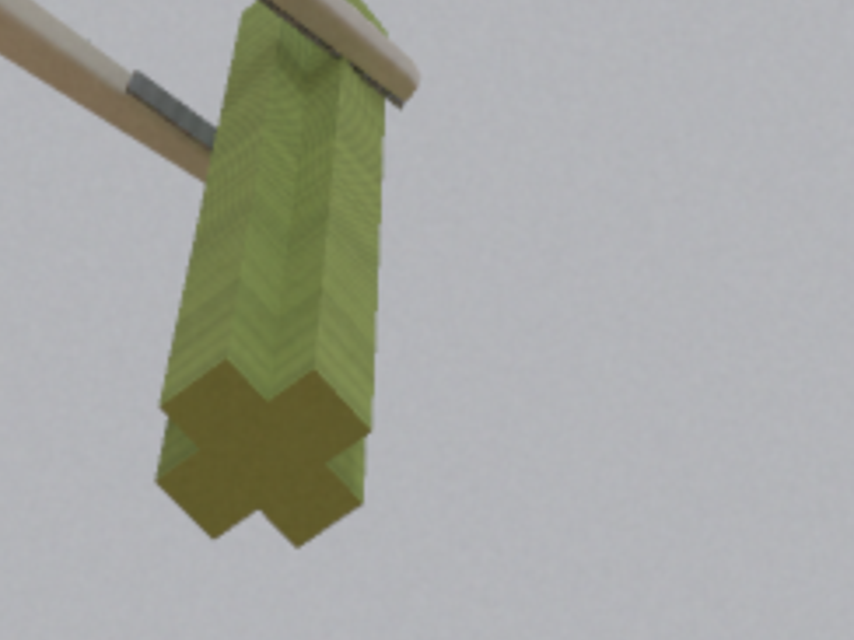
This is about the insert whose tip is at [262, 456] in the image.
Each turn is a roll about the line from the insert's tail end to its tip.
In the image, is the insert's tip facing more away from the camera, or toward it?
Toward

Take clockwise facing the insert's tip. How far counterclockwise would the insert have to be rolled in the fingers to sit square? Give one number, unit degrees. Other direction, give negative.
15
